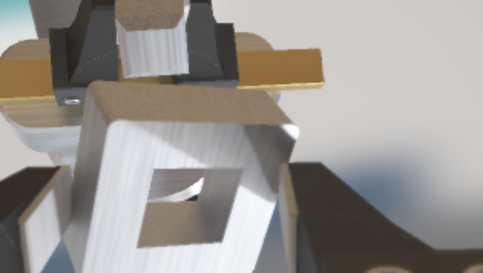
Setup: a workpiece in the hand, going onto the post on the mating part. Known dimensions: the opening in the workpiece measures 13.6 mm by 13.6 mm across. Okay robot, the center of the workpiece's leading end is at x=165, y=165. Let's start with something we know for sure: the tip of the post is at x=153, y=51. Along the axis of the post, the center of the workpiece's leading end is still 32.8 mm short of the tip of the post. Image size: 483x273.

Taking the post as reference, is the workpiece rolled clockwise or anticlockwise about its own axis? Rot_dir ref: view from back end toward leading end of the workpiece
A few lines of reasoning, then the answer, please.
Across its leading end, its midline runs from x=74, y=166 to x=246, y=165
Matched to the post, that would run from x=74, y=189 to x=249, y=144
So it's rolled about 17° clockwise
So: Clockwise

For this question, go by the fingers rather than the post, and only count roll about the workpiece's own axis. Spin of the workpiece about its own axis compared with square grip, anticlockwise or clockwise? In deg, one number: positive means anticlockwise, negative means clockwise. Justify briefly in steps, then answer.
Across its leading end, its midline runs from x=74, y=166 to x=246, y=165
Square in the fingers, that would run from x=74, y=189 to x=249, y=144
So it's rolled about 17° clockwise
So: -17

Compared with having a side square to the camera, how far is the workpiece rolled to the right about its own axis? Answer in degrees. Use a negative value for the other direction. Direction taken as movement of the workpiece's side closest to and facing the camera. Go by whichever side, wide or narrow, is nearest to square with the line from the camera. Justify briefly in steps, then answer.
Across its leading end, its midline runs from x=74, y=166 to x=246, y=165
Square to the camera, that would run from x=84, y=211 to x=244, y=121
So it's rolled about 36° to the right
So: 36

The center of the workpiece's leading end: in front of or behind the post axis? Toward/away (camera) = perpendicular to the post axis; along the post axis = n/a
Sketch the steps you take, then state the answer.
Leading end at x=165, y=165, post at x=153, y=51
Gap along the axis ≈ 32.8 mm
Pushed straight on, it lands at x=158, y=61
Its miss has a component of 10.0 px away from the viewer
Scale that way ≈ 4.76 px/mm
Offset = 10.0 / 4.76 = 2.1 mm
So: Behind

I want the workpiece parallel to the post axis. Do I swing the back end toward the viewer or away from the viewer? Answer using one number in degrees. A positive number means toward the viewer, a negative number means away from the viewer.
-1

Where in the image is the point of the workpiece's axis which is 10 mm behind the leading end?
x=187, y=203

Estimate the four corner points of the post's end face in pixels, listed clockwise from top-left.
x=126, y=31, x=175, y=28, x=178, y=70, x=132, y=73

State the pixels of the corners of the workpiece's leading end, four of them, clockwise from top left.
x=87, y=79, x=268, y=89, x=226, y=233, x=62, y=242

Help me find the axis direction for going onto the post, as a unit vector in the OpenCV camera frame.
[-0.16, -0.62, 0.77]

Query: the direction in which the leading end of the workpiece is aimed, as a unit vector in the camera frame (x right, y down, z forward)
[-0.43, -0.56, 0.71]

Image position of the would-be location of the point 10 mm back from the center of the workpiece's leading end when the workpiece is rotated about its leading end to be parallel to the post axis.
x=168, y=207
